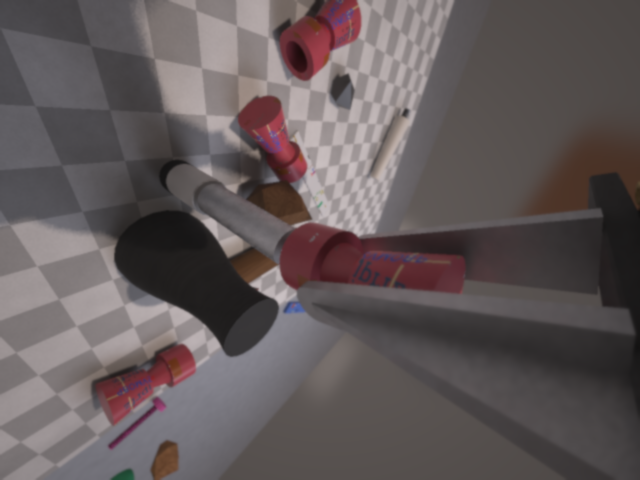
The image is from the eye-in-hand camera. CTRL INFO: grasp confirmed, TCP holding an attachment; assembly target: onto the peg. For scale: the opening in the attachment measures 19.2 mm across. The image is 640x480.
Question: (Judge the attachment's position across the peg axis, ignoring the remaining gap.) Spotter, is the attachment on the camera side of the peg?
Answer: Yes
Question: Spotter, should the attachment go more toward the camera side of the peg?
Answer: No
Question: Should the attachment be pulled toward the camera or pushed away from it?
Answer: pushed
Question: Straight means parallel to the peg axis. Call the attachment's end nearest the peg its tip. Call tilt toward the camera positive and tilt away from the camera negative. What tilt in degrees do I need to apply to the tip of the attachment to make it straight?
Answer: +17.7°
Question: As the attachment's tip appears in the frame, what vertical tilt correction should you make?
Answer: Tip tilted up
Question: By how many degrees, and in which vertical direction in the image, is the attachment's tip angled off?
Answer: 6.8° down
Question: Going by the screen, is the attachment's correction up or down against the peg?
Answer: The correction is down on the screen.
